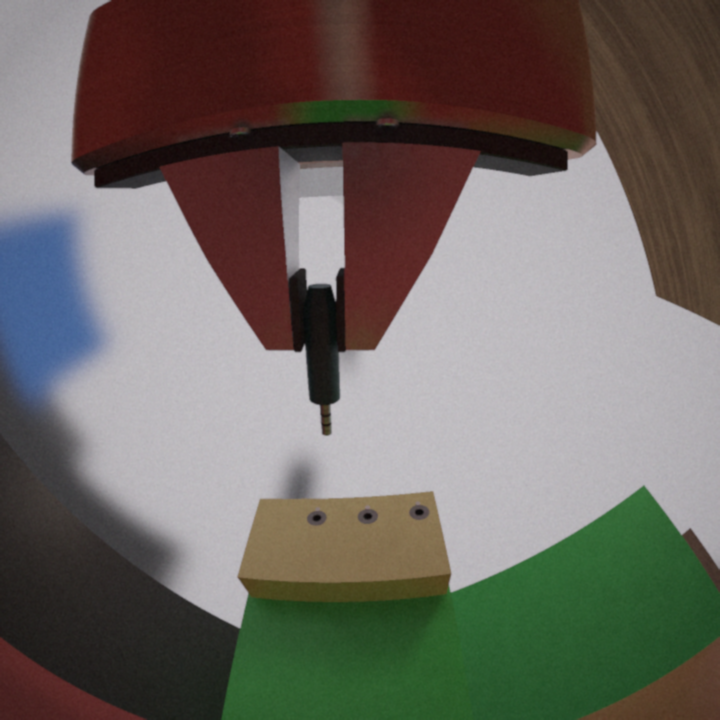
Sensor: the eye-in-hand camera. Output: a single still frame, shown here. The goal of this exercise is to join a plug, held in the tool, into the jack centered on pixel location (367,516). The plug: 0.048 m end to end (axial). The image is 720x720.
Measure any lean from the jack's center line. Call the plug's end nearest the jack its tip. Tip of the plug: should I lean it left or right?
Right.
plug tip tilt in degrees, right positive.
-5
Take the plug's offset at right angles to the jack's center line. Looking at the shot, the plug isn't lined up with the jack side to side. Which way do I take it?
Right
